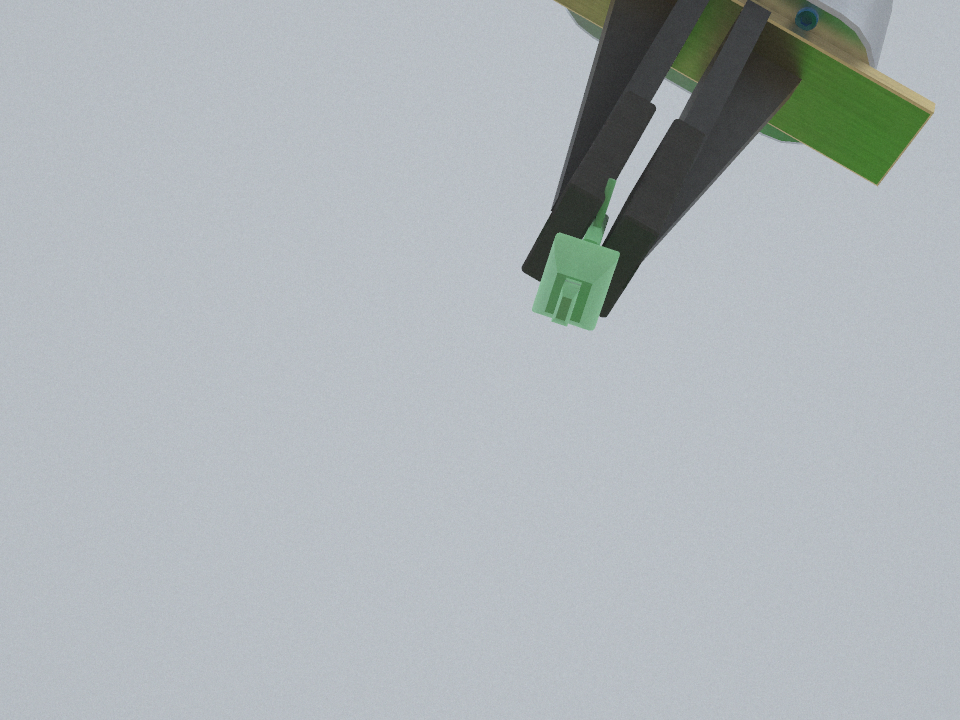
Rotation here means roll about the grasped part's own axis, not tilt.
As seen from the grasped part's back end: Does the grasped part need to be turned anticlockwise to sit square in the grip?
Yes
